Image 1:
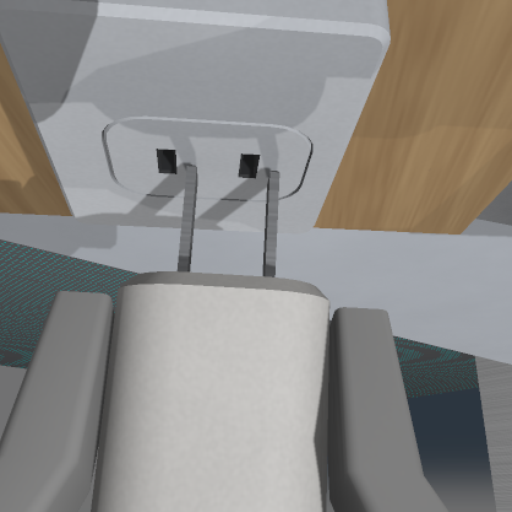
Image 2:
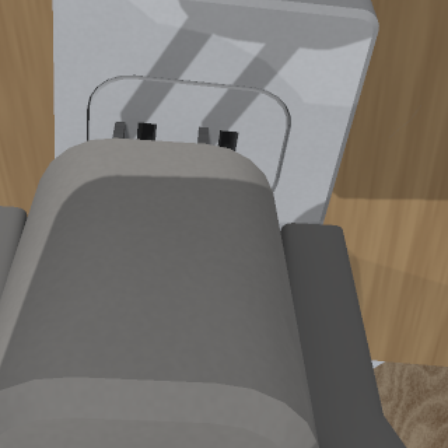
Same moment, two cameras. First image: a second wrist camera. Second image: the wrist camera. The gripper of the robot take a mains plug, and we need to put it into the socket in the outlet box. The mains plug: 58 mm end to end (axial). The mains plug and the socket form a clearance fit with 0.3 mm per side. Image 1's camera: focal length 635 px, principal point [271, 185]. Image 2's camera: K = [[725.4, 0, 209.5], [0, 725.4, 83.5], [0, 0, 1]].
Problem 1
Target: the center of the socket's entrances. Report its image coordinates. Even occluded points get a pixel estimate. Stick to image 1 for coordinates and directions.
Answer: [208, 164]

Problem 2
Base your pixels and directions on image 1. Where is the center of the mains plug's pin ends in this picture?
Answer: [233, 173]

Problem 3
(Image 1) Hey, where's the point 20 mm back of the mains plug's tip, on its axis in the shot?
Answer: [224, 301]

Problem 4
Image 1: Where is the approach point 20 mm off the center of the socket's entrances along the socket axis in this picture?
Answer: [200, 287]

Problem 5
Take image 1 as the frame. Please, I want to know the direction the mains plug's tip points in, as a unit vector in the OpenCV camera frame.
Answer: [0.05, -0.95, 0.32]

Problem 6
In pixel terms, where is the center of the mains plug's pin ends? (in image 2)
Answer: [161, 141]

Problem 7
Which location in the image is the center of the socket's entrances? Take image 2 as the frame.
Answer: [186, 146]

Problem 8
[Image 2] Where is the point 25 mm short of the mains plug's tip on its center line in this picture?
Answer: [153, 244]

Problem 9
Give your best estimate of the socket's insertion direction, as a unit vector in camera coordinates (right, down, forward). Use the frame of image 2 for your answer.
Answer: [0.02, -0.57, 0.82]

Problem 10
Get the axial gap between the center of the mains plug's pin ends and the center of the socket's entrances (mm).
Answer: 0.8 mm

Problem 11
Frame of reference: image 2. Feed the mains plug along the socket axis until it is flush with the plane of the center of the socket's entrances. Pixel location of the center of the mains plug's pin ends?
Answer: [161, 137]

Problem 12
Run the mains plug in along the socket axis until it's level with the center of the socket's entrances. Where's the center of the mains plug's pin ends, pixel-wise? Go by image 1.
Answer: [233, 169]

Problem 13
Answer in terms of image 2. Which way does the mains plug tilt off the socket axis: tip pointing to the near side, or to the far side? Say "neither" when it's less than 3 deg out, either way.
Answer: far side

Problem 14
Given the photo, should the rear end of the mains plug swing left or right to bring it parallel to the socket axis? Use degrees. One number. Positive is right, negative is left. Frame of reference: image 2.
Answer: -1.5

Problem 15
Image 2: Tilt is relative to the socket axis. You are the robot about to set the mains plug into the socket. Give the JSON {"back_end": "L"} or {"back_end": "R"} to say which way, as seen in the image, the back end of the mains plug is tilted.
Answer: {"back_end": "R"}

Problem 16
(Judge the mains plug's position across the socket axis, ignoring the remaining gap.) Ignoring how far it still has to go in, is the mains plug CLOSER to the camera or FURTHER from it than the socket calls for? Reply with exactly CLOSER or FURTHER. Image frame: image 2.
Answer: CLOSER

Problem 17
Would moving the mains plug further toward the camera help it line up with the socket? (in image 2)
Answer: No

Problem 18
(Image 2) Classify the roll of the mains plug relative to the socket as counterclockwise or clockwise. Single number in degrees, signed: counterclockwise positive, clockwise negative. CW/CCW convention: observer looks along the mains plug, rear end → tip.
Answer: 1.3

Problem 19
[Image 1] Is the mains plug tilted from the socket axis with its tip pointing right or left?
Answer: right

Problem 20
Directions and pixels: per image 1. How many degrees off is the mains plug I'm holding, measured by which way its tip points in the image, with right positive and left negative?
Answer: 1.5°
